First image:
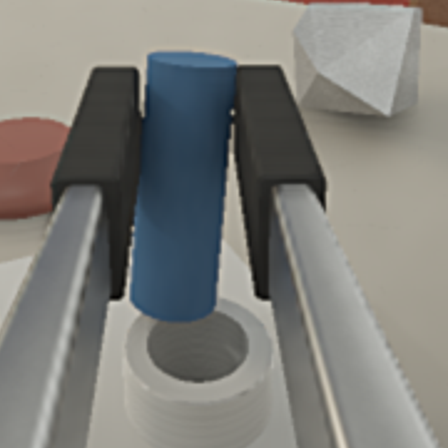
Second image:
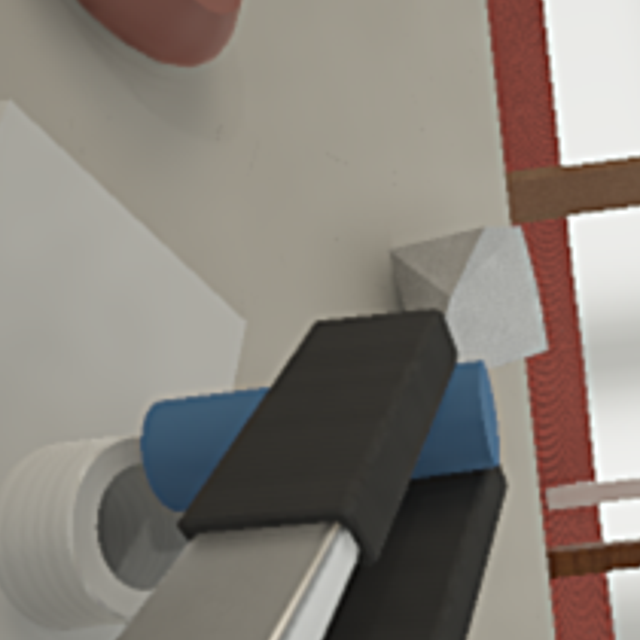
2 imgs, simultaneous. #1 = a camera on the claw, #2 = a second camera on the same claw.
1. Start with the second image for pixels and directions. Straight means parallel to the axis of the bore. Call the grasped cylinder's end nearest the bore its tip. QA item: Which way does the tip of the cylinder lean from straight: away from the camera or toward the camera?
The tip leans 10° toward the camera.

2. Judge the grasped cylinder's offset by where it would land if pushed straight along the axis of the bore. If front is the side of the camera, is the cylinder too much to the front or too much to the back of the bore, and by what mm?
Too much to the back, 5 mm.

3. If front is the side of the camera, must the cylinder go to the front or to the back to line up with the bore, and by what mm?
To the front, 5 mm.

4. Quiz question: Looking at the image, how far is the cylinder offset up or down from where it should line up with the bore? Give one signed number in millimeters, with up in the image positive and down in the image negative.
+10 mm

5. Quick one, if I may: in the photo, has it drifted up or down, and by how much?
Up, 10 mm
